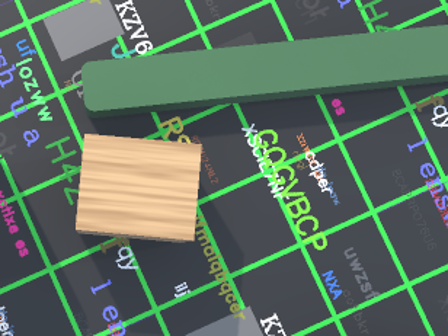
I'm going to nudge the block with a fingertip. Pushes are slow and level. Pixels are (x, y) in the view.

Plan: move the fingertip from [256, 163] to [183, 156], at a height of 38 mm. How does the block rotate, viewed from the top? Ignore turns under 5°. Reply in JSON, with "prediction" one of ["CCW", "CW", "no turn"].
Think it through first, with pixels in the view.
In the view, it goes mostly left.
The center of mass is at [135, 192].
The push's line passes above the center of mass.
Pushing left, above the center of mass, turns it counterclockwise.
Answer: {"prediction": "CCW"}
